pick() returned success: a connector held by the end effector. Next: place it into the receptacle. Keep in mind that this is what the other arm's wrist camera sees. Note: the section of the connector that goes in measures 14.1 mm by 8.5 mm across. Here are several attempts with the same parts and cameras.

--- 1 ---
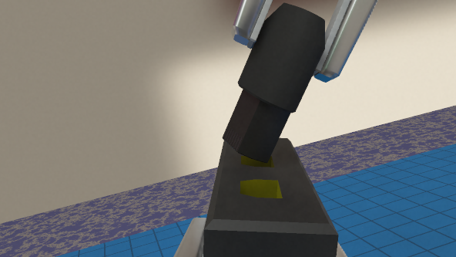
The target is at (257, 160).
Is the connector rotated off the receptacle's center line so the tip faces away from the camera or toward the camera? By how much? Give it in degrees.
Away, 1 deg
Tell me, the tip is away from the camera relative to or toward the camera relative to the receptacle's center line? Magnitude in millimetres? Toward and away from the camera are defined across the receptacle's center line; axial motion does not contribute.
Toward, 5.7 mm
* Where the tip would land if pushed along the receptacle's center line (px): (241, 164)
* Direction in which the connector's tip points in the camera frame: [-0.41, 0.87, 0.28]

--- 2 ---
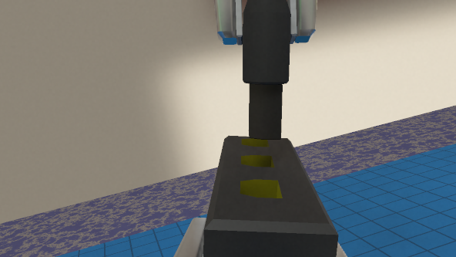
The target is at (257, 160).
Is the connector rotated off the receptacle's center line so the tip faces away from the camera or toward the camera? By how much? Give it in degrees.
0 deg
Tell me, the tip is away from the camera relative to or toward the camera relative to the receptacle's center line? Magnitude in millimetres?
Away, 1.7 mm
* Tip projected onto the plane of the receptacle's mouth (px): (262, 159)
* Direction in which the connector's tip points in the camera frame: [-0.01, 0.96, 0.29]

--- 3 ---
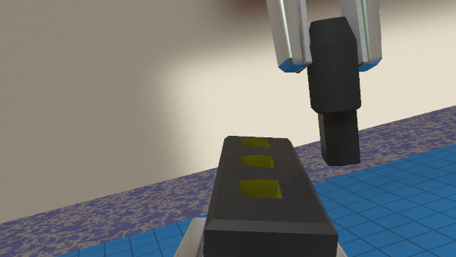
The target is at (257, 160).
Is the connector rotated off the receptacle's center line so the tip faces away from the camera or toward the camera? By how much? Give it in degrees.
Away, 2 deg
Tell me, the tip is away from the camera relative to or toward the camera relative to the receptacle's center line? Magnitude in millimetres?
Away, 3.3 mm
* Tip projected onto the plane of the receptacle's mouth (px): (339, 163)
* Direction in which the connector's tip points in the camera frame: [0.14, 0.95, 0.29]

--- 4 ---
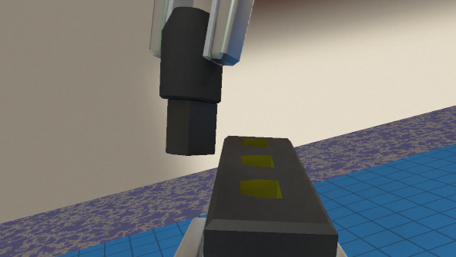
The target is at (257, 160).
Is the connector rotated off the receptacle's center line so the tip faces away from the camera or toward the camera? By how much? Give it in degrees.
Toward, 9 deg
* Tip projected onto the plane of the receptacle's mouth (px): (188, 158)
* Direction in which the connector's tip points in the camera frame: [-0.06, 0.99, 0.14]

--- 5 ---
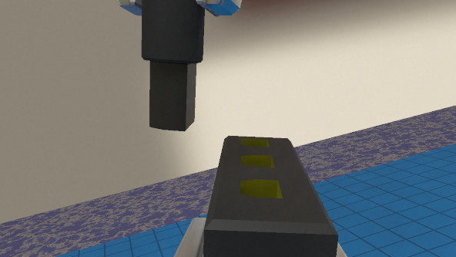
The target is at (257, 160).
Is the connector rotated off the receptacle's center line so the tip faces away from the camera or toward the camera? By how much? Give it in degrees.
Away, 1 deg
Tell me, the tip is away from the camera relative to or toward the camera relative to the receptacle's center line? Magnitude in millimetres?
Toward, 17.7 mm
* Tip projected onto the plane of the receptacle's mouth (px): (172, 174)
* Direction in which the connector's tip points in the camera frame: [-0.07, 0.95, 0.30]

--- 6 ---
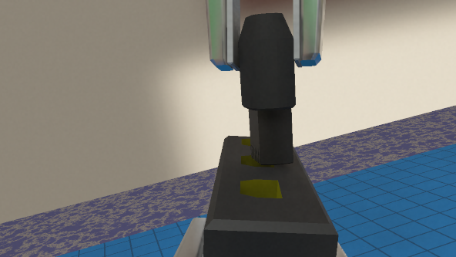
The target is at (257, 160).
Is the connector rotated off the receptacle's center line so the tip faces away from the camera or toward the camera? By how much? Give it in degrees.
Toward, 1 deg
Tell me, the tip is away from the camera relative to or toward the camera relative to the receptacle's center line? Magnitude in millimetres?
Toward, 1.6 mm
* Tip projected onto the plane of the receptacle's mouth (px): (270, 162)
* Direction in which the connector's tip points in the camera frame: [0.06, 0.96, 0.28]

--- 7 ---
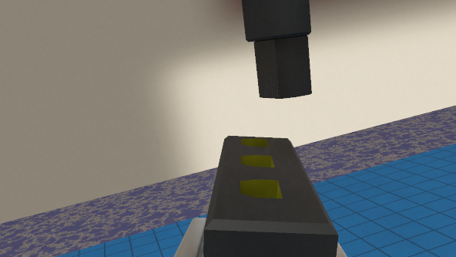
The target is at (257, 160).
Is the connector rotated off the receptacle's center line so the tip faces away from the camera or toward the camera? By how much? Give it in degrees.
Away, 1 deg
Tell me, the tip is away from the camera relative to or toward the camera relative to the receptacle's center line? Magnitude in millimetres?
Toward, 2.5 mm
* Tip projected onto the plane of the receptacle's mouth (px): (278, 163)
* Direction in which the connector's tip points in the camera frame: [0.11, 0.95, 0.30]

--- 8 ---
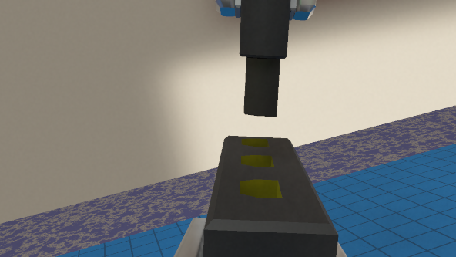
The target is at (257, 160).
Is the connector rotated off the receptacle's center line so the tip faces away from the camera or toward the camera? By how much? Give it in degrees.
0 deg
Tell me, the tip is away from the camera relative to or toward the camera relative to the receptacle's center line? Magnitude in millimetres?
0.0 mm
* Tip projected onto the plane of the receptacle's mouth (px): (257, 160)
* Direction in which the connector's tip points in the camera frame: [-0.05, 0.96, 0.29]
